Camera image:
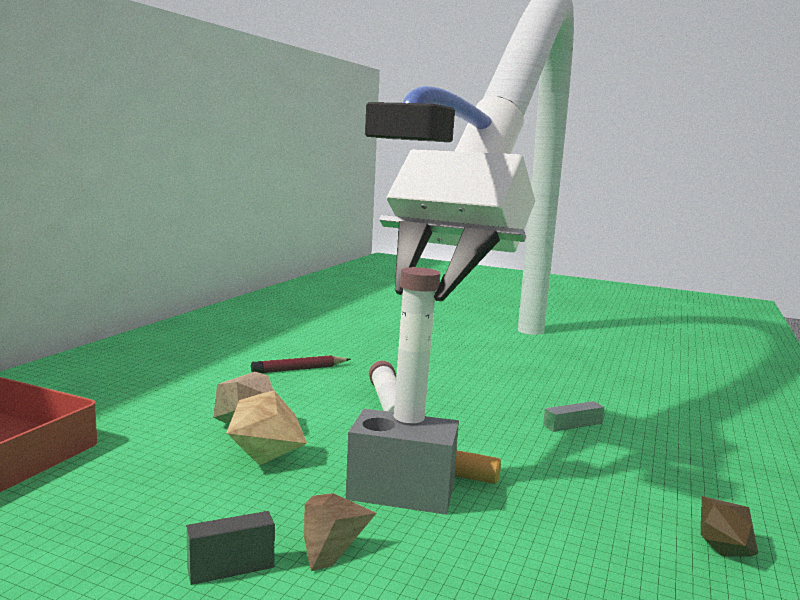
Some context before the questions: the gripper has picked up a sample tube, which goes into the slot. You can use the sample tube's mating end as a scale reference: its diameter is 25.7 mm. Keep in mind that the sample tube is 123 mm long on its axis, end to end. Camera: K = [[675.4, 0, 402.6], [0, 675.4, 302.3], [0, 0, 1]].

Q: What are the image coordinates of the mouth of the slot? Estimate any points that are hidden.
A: (378, 424)
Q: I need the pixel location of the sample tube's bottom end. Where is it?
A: (409, 417)
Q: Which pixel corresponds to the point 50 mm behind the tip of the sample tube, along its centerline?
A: (413, 360)
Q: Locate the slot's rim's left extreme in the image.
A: (362, 423)
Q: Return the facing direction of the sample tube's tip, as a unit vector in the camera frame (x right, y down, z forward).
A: [-0.07, 0.97, 0.24]
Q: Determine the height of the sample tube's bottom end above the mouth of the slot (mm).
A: 2 mm
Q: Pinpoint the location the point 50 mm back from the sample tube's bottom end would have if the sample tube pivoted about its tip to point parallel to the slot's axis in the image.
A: (412, 360)
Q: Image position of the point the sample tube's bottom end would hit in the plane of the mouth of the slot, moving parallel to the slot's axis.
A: (409, 419)
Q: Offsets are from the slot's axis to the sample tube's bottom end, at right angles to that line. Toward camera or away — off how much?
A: 13 mm away from the camera.
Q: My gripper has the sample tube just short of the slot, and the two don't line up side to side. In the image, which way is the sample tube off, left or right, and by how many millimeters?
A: Right, 24 mm
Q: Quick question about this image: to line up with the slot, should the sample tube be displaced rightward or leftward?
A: It should be displaced leftward.
